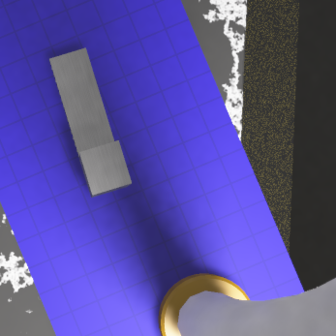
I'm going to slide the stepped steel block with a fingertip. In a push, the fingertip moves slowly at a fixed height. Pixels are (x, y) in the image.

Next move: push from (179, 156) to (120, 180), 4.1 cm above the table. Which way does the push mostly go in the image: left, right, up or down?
left

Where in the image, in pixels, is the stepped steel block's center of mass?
(95, 143)

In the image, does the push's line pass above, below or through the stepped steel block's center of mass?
Below it

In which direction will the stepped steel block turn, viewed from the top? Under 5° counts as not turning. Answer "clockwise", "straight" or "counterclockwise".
clockwise
